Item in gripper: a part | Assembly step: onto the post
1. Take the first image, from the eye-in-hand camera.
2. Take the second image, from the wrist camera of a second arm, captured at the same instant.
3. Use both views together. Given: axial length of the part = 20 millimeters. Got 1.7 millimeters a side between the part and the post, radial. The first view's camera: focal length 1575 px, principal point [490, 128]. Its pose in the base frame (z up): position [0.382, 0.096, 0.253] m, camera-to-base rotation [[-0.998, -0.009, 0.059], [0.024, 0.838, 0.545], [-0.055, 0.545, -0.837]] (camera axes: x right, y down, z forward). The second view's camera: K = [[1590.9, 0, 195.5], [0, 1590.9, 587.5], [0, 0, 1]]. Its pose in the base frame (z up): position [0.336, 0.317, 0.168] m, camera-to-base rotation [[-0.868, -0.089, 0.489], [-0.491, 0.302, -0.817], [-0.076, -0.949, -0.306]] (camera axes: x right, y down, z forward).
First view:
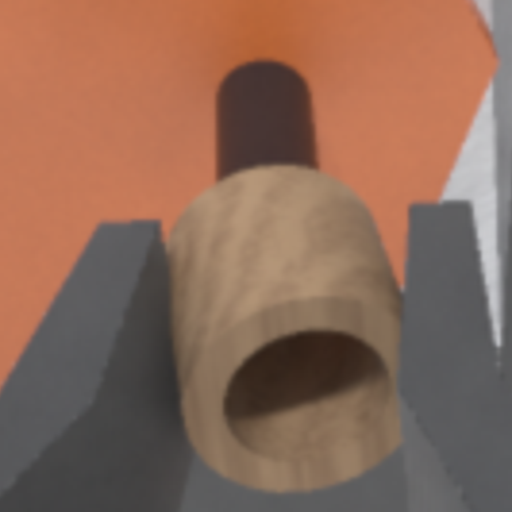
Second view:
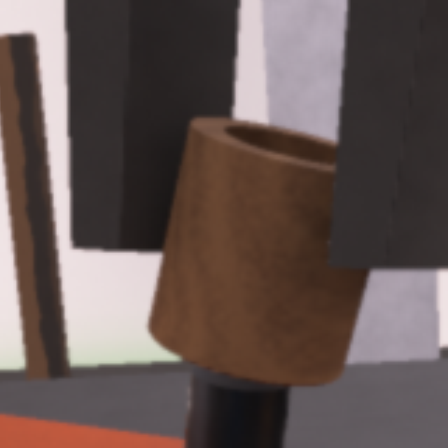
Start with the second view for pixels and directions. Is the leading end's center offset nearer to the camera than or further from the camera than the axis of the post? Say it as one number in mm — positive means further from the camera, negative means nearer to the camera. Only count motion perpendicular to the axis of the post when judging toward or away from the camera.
0.0
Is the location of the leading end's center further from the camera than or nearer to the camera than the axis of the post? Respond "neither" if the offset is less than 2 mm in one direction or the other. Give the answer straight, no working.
neither
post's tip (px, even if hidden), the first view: [271, 240]
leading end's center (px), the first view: [272, 257]
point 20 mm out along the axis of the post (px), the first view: [279, 388]
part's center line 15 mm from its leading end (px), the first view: [298, 360]
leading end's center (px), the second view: [244, 350]
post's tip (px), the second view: [242, 375]
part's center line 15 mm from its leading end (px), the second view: [281, 198]
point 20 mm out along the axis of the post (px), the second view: [266, 167]
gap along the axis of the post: 2.5 mm
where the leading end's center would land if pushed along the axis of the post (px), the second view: [241, 375]
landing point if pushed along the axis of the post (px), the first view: [271, 240]
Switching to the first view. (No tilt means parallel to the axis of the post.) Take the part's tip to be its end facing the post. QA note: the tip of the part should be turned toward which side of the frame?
Right
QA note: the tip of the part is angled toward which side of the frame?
Left
